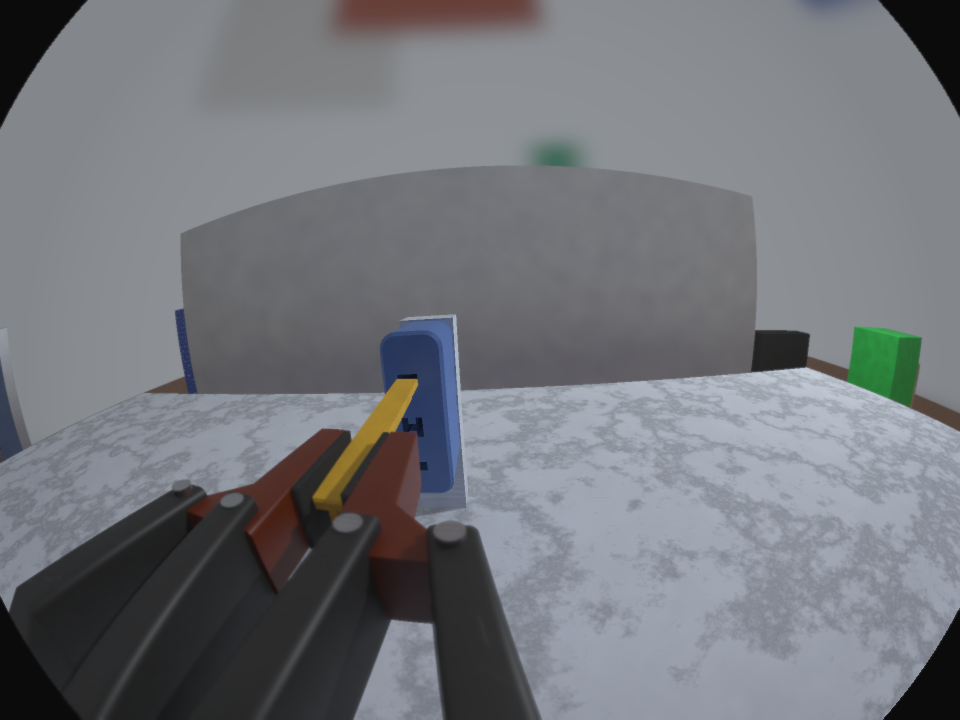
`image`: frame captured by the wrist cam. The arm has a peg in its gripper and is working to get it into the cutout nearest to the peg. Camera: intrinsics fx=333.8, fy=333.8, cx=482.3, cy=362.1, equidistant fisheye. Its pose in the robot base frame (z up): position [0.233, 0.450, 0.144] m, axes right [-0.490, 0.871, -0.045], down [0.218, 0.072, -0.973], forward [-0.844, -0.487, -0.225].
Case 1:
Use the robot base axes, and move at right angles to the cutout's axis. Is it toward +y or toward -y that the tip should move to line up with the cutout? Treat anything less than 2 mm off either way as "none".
none
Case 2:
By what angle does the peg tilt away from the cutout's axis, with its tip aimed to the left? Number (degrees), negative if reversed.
1
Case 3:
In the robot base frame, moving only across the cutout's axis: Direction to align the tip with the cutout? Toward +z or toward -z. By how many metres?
0.000 m
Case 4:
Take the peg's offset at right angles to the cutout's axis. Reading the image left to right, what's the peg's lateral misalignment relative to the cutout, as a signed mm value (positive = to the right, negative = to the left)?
+2 mm
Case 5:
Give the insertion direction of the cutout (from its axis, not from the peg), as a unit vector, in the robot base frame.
[-0.87, -0.49, 0.00]
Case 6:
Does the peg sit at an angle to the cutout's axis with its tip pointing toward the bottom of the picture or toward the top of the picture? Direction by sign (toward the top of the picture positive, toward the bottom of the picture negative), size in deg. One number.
2
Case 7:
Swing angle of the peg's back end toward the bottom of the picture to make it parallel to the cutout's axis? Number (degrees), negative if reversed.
-2
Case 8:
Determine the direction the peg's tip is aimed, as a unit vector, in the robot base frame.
[-0.86, -0.50, 0.03]
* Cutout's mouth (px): [407, 384]
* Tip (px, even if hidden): [408, 388]
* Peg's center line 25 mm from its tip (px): [395, 410]
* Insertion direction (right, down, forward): [0.00, -0.23, 0.97]
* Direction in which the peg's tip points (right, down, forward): [-0.02, -0.25, 0.97]
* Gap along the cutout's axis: 0.006 m
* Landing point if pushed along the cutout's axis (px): [411, 384]
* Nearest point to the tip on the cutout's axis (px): [404, 388]
